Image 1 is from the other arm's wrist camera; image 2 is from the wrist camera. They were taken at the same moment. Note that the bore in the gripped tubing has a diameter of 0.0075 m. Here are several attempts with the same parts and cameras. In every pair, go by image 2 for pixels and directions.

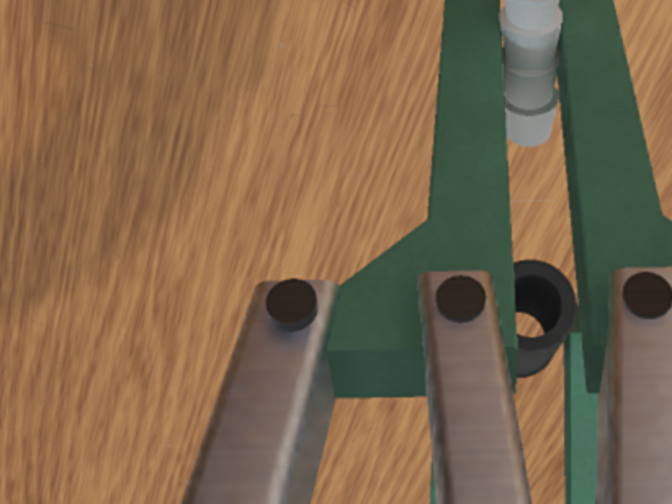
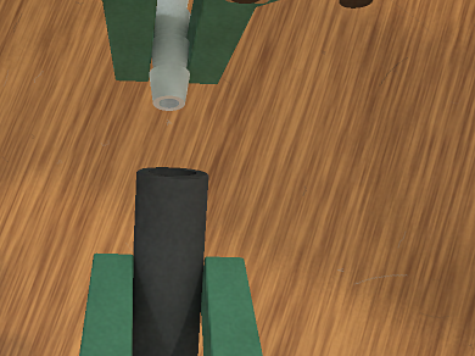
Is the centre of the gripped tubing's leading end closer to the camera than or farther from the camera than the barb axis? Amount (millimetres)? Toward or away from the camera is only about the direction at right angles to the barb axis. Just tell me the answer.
closer, 11.7 mm
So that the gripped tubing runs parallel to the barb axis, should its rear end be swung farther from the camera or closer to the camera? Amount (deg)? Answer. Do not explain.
closer, 31 deg
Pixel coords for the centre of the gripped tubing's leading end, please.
(172, 172)
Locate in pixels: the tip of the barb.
(169, 103)

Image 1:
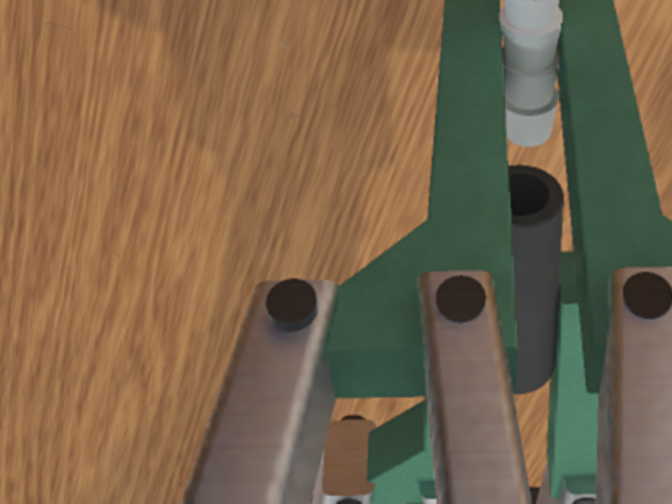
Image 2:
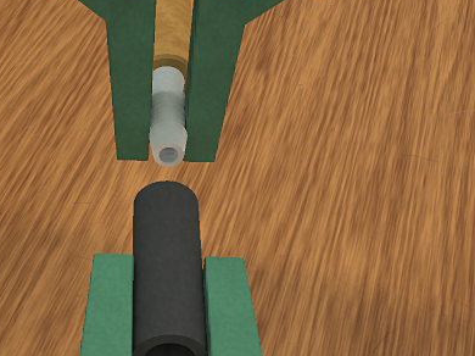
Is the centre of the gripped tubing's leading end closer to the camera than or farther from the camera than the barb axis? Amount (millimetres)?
farther, 1.2 mm
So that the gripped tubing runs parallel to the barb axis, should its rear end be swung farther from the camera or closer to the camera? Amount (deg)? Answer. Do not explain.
0 deg
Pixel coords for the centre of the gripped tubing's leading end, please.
(165, 204)
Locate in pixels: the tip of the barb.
(168, 155)

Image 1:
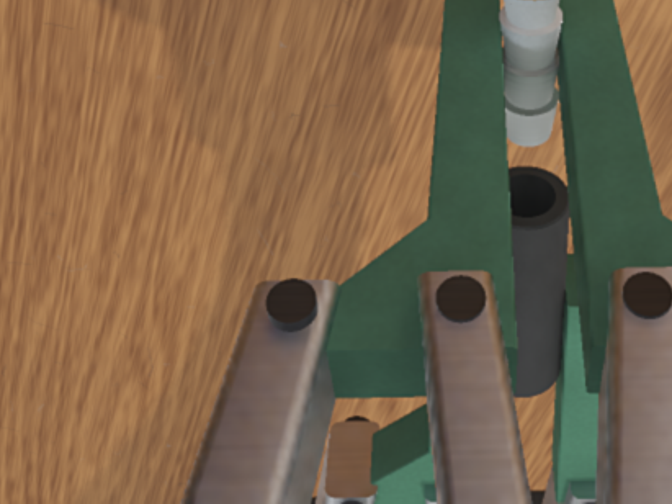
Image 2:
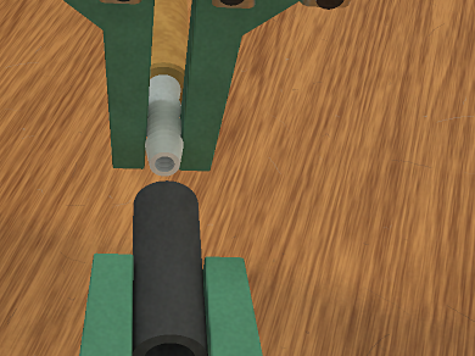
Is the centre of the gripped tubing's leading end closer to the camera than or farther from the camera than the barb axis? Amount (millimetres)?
0.0 mm
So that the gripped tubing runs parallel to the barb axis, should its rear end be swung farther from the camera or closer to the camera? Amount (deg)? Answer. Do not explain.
0 deg
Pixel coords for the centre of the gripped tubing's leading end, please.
(165, 204)
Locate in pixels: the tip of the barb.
(164, 164)

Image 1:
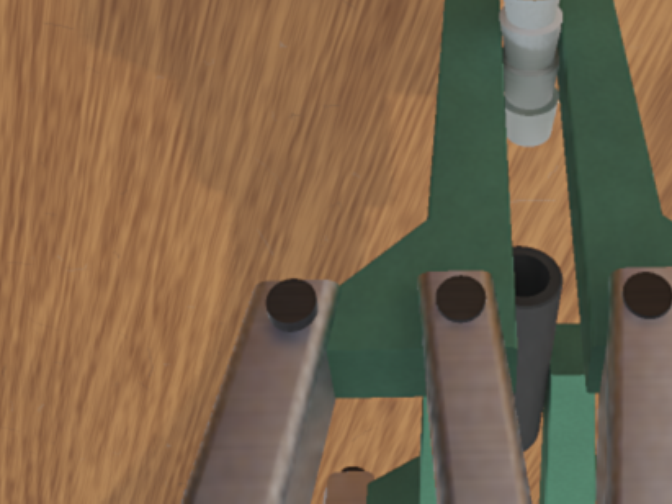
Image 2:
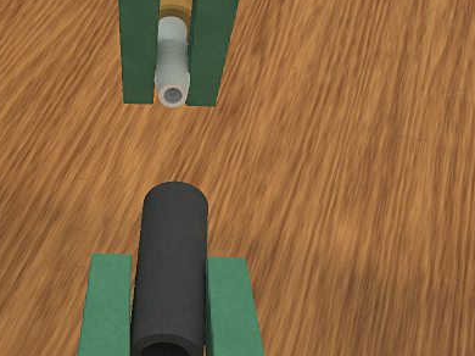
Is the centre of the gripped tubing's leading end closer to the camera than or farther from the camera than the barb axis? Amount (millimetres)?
farther, 2.5 mm
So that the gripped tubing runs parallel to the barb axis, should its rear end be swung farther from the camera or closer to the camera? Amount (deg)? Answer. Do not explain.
farther, 1 deg
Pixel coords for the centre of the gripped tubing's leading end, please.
(175, 205)
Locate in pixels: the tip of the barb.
(172, 95)
